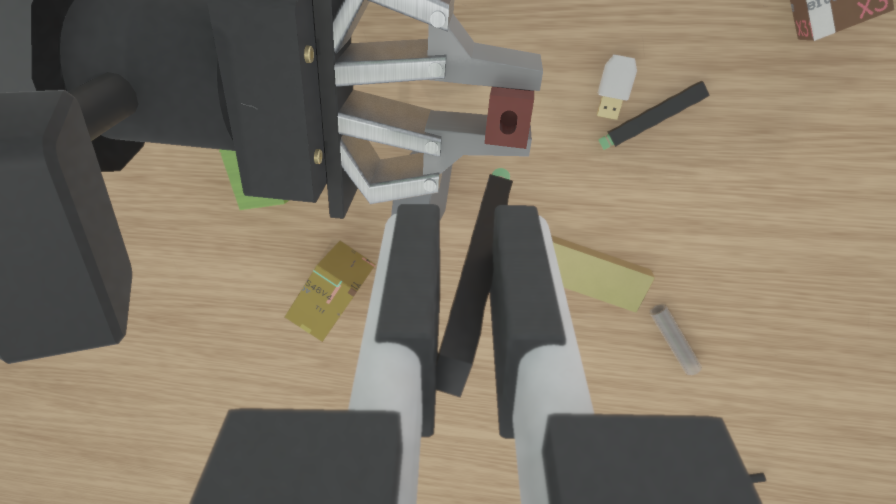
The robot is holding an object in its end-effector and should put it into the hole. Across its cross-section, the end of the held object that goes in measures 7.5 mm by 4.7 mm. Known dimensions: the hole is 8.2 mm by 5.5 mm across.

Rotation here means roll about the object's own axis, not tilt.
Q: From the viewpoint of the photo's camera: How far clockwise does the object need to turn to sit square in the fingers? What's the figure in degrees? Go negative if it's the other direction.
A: -11.8
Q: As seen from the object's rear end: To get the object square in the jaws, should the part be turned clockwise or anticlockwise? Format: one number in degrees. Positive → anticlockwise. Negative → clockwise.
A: 11.8
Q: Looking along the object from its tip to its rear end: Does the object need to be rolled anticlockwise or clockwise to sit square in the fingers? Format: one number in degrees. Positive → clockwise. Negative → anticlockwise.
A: 11.8
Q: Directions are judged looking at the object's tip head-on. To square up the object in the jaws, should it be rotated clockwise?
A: yes
